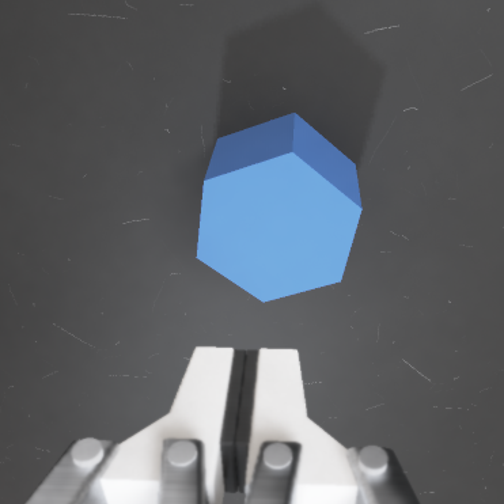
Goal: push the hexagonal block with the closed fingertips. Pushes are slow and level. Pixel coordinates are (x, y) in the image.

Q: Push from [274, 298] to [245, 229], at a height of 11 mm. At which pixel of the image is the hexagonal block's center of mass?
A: [278, 209]

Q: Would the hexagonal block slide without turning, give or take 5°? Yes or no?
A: No
